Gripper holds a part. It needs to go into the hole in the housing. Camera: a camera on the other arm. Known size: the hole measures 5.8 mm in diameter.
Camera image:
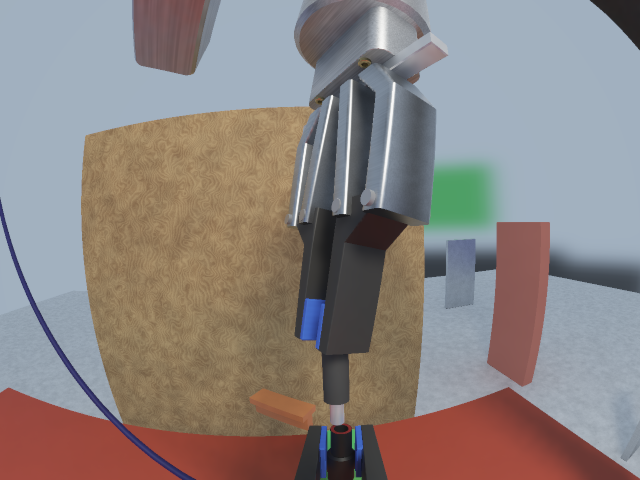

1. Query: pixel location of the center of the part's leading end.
(337, 423)
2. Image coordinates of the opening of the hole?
(341, 428)
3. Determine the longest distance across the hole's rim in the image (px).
15 px
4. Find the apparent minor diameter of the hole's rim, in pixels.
8 px
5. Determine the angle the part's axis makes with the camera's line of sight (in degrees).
60°
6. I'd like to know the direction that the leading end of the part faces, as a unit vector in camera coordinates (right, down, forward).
[0.04, 0.99, -0.12]
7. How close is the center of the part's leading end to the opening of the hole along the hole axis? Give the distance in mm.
2.2 mm
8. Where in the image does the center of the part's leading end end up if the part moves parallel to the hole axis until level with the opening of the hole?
(337, 427)
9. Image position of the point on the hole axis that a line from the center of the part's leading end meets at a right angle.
(341, 424)
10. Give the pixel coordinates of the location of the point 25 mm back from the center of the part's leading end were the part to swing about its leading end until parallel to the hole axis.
(336, 367)
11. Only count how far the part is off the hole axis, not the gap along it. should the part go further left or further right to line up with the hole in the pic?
further right
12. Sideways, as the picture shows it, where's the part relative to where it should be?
Too far left
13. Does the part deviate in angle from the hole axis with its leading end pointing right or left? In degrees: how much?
right, 1°
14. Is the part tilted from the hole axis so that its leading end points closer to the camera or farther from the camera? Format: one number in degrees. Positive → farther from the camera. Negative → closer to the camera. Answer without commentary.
-2
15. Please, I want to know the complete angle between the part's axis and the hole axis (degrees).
2°
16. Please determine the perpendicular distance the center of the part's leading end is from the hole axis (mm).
1.6 mm
